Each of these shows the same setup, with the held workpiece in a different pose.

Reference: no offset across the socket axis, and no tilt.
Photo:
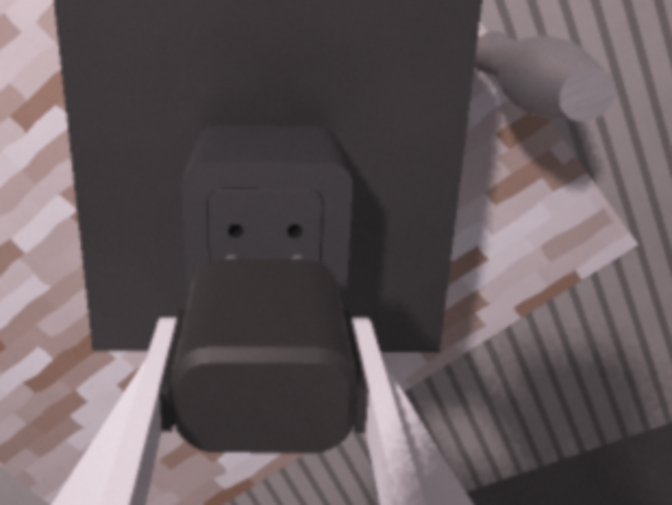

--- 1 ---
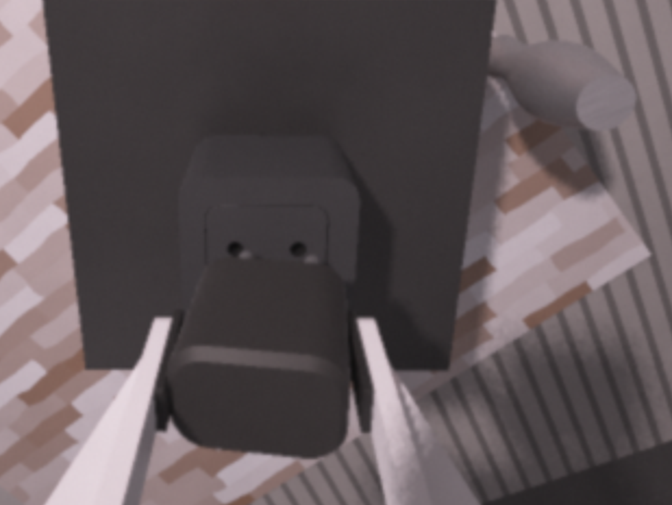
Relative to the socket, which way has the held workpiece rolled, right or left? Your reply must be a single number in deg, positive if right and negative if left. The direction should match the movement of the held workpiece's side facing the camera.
0.0
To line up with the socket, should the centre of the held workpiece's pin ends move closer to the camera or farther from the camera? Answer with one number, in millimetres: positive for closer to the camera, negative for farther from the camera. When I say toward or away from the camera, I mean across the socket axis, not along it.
-1
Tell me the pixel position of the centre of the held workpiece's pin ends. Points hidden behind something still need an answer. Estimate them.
(279, 258)
